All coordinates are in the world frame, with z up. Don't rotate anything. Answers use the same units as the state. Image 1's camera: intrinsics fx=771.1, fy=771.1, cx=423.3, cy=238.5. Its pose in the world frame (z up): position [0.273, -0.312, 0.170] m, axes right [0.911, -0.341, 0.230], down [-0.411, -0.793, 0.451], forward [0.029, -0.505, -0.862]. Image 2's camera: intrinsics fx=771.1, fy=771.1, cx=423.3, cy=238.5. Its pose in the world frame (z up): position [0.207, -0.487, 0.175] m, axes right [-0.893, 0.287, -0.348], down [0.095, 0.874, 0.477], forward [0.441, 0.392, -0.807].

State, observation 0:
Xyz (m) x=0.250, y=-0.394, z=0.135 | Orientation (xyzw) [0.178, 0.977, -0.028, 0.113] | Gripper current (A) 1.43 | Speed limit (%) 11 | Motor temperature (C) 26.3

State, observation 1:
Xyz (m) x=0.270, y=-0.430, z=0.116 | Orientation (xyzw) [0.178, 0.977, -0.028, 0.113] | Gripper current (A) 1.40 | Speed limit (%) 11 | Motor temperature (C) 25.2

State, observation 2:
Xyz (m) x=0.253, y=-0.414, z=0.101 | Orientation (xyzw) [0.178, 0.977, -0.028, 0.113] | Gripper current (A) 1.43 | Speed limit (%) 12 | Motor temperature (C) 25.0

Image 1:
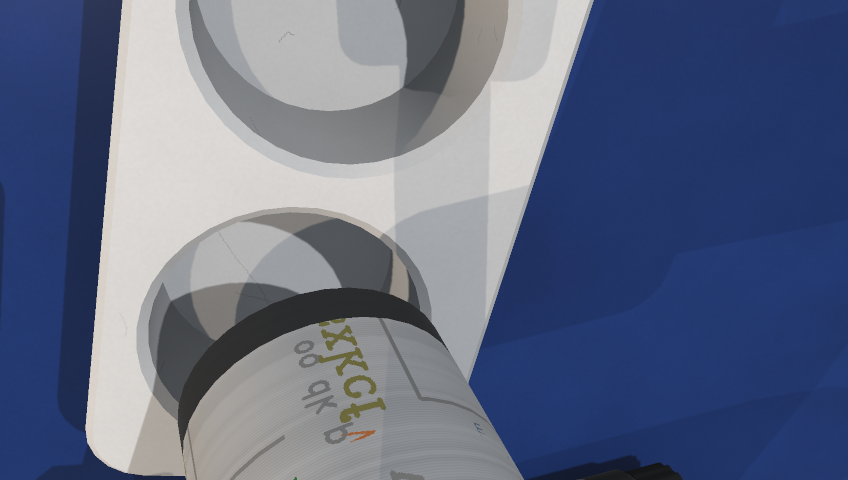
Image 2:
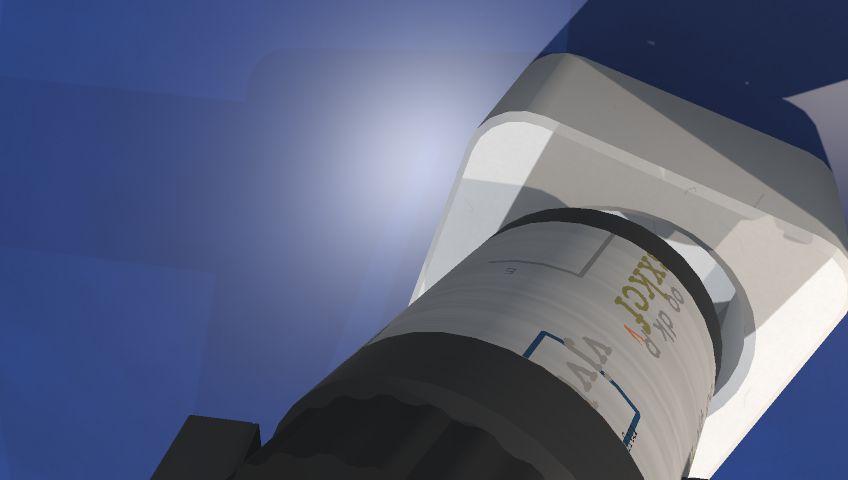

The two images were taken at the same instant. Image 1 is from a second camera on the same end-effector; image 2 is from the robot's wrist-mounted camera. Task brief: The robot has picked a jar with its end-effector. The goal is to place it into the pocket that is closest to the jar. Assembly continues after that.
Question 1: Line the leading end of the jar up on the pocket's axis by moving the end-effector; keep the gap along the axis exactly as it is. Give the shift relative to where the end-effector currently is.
x=-0.001, y=0.007, z=0.000
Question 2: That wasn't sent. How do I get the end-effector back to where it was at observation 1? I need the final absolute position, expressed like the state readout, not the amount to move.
x=0.270, y=-0.430, z=0.116
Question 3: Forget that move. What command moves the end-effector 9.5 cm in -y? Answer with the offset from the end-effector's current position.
x=0.000, y=-0.095, z=0.000
